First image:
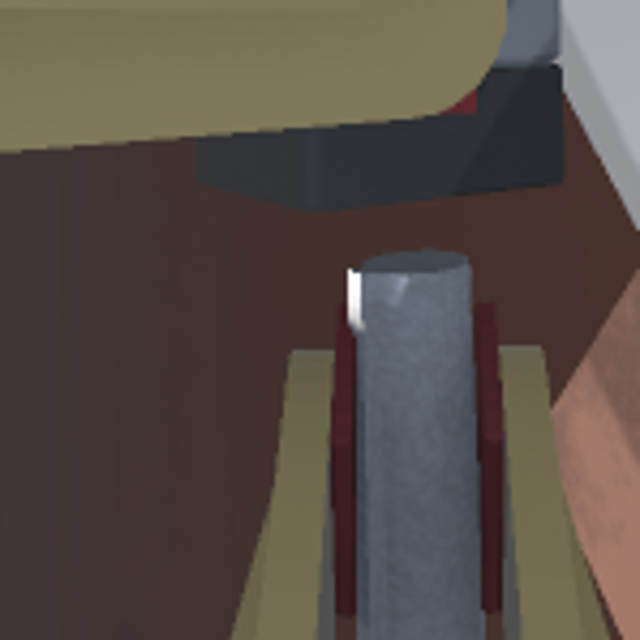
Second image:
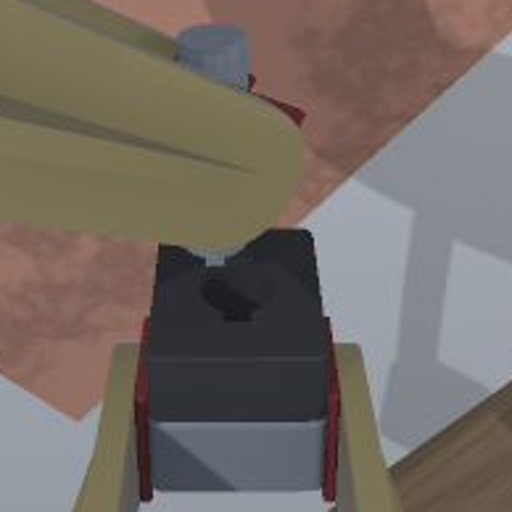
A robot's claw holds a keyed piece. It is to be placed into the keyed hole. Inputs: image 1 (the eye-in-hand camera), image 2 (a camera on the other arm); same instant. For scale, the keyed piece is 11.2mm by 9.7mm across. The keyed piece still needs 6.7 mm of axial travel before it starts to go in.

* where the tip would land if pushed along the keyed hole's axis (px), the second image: (215, 275)
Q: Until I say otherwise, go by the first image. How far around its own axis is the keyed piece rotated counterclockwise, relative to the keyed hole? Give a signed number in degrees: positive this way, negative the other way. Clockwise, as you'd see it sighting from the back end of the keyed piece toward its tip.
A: +2.2
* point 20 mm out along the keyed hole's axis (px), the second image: (236, 166)
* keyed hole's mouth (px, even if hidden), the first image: (377, 182)
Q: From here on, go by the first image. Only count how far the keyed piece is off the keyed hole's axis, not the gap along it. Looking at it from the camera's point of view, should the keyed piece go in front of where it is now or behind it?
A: behind
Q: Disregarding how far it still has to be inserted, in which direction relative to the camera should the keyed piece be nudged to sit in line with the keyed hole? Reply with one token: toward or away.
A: away
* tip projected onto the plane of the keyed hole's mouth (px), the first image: (415, 184)
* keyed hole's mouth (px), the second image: (236, 286)
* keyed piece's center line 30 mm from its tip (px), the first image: (429, 632)
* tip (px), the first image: (416, 261)
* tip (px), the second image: (214, 237)
